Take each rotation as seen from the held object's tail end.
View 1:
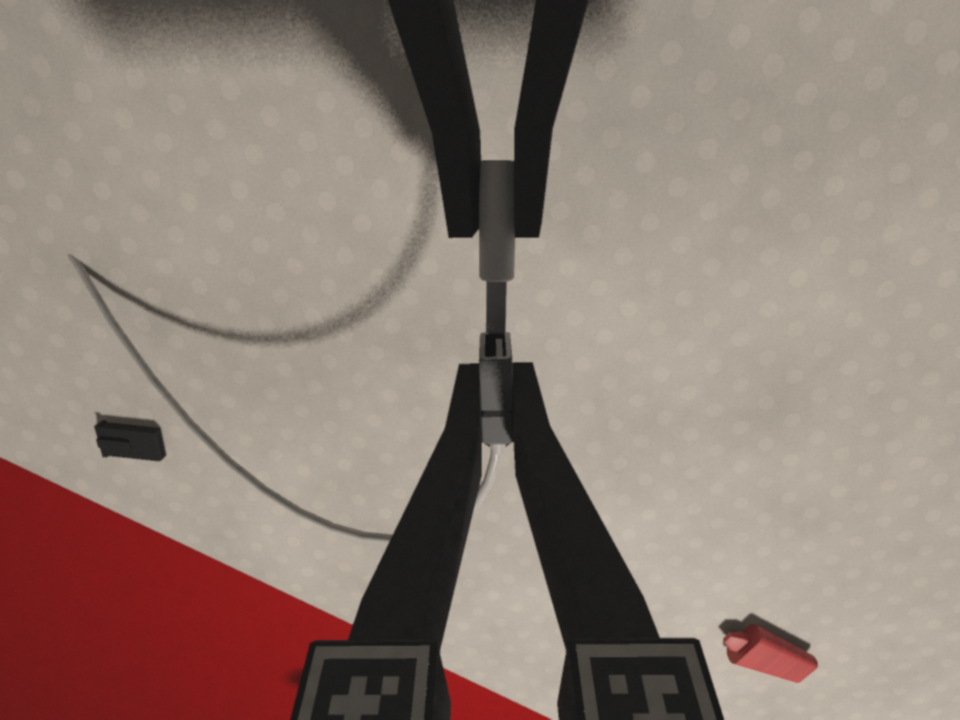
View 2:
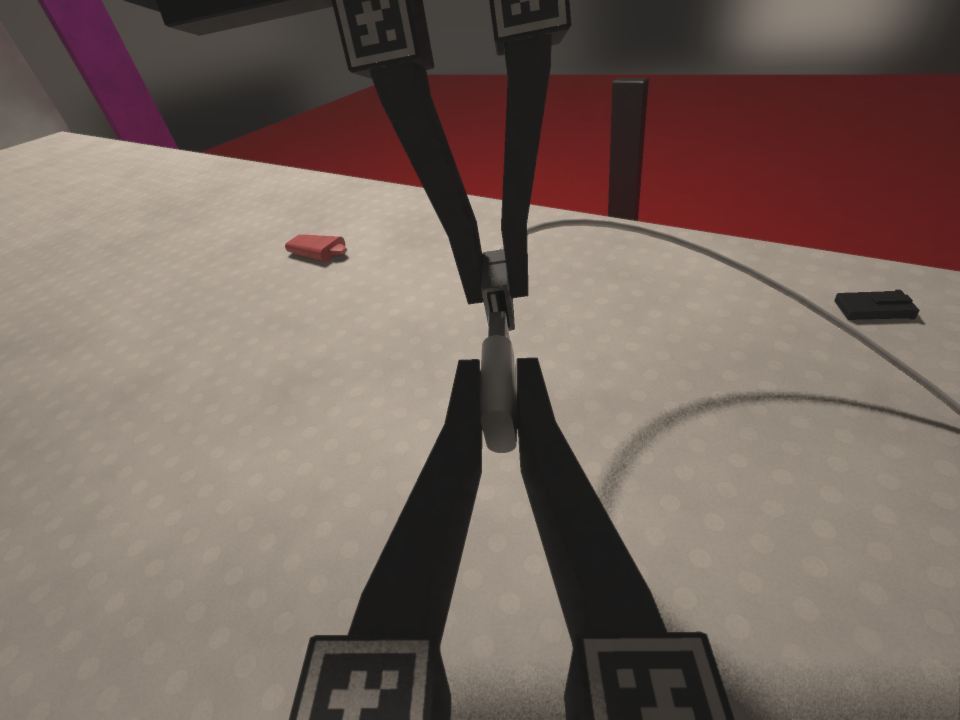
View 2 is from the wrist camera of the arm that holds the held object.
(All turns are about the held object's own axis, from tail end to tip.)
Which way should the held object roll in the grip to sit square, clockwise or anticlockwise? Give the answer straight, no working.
clockwise
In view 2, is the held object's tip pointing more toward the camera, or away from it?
away
